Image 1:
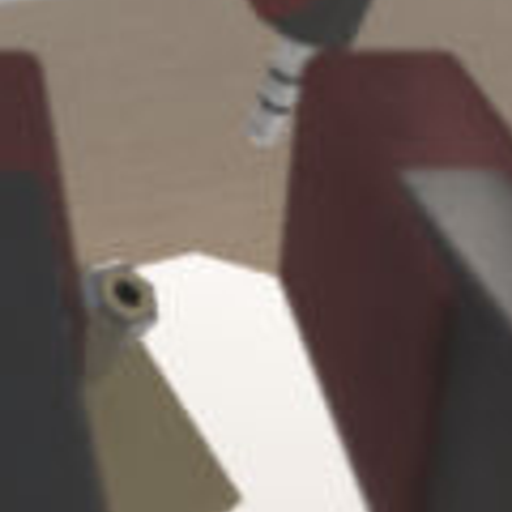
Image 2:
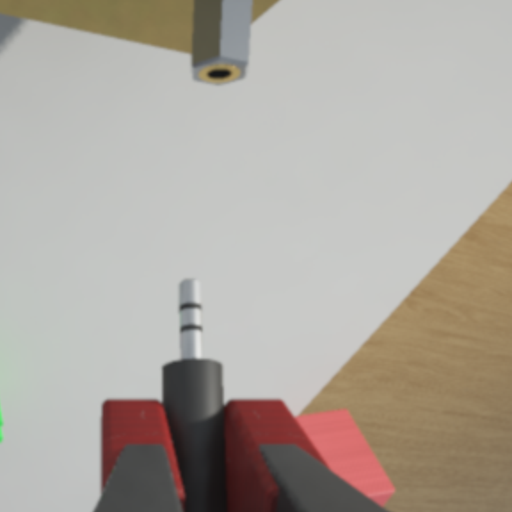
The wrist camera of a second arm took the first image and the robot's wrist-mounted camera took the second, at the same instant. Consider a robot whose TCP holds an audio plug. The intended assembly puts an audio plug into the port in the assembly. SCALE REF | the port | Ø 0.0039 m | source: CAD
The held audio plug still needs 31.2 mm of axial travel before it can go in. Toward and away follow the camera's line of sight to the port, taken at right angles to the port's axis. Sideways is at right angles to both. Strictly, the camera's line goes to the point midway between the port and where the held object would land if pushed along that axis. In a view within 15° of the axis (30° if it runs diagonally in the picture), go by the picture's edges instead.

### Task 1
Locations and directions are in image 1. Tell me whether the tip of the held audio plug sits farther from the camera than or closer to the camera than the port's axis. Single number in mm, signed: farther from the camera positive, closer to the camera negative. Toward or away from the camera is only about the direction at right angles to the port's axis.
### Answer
-3.3
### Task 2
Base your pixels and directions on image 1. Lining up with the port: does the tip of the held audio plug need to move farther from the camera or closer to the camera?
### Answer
Farther
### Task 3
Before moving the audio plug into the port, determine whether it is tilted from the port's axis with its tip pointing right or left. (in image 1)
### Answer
Right
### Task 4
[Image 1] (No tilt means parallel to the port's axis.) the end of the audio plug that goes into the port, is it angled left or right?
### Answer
right
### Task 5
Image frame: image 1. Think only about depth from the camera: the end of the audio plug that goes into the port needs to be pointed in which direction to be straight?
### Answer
Away from the camera
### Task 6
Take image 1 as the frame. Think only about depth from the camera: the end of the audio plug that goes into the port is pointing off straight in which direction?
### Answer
Toward the camera
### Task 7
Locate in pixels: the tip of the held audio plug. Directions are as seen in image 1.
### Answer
(260, 136)
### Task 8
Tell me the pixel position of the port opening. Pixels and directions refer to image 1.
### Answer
(127, 293)
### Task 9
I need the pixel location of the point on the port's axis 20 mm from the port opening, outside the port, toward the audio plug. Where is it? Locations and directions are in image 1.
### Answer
(222, 193)
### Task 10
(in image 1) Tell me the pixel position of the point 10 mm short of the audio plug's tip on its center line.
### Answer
(294, 55)
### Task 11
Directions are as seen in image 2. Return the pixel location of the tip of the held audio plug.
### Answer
(189, 281)
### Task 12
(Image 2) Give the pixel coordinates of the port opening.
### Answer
(219, 73)
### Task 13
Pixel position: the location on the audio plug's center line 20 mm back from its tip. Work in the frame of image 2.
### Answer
(192, 405)
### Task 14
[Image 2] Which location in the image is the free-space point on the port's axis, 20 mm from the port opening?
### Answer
(212, 209)
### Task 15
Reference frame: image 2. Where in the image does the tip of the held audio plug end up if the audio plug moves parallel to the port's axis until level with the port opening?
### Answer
(199, 70)
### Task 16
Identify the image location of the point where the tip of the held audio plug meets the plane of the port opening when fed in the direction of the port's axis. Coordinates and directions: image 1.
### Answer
(106, 301)
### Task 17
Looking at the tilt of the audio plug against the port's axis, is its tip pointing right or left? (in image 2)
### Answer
Left
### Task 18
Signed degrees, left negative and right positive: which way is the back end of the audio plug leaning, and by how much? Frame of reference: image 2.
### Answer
+4°
